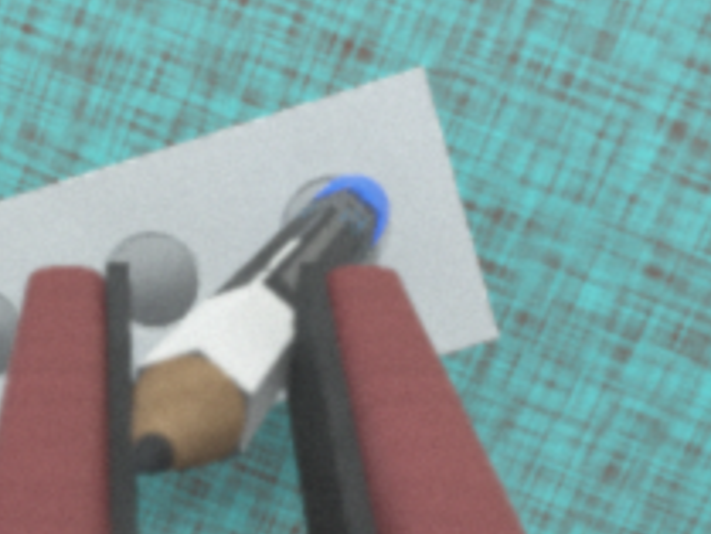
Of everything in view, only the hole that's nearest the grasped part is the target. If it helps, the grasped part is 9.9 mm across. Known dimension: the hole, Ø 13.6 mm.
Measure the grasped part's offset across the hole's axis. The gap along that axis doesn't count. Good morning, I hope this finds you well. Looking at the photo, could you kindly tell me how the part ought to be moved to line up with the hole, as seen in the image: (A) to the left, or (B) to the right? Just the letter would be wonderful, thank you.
A
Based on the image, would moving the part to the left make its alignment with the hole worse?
No
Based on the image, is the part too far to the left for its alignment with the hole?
No
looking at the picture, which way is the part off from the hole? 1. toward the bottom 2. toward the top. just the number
2
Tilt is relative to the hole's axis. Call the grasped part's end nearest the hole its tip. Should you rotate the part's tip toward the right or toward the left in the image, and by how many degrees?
Toward the left, 11°
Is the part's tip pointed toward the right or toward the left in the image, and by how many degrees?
Toward the right, 11°
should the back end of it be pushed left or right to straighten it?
right
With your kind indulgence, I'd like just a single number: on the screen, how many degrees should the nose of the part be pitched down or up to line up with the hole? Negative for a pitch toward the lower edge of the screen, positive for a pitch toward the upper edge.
-8°
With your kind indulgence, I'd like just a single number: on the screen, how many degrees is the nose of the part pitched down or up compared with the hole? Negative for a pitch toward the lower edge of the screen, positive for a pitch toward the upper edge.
+8°
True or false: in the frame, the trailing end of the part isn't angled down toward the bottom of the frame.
False
